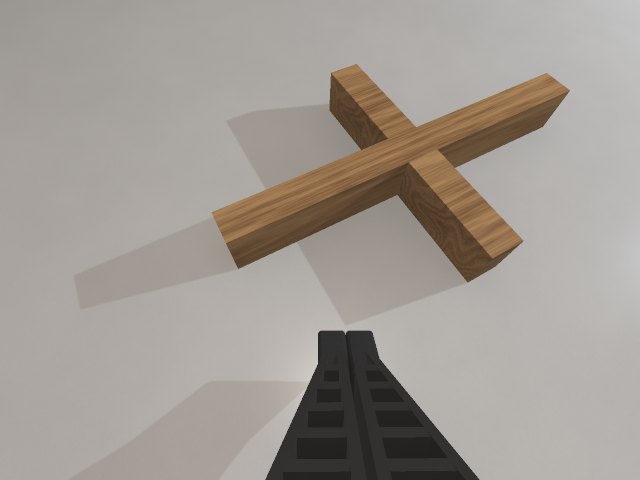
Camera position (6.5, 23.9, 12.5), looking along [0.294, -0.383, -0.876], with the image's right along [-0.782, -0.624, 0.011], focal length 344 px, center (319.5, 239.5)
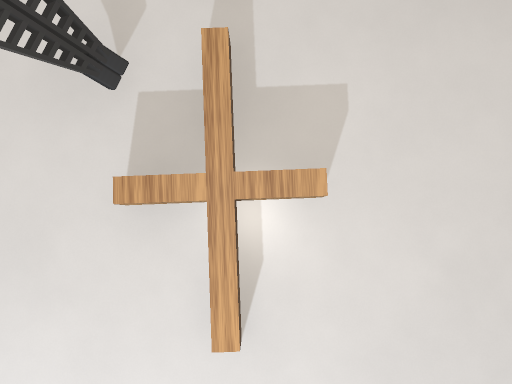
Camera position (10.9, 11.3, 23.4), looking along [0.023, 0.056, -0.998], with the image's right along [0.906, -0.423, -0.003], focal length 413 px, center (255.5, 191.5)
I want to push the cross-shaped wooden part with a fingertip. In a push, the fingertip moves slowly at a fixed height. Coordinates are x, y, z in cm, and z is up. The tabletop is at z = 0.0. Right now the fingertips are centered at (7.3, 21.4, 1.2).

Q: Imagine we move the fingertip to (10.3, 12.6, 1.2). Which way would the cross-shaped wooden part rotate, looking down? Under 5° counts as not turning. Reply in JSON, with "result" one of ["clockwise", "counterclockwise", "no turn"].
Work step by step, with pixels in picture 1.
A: The push goes from (344, 343) to (409, 144).
In picture 1, it goes mostly up.
The center of mass is at (406, 162).
The push's line passes through the center of mass.
Pushing up, through the center of mass, slides it with almost no turn.
Answer: {"result": "no turn"}
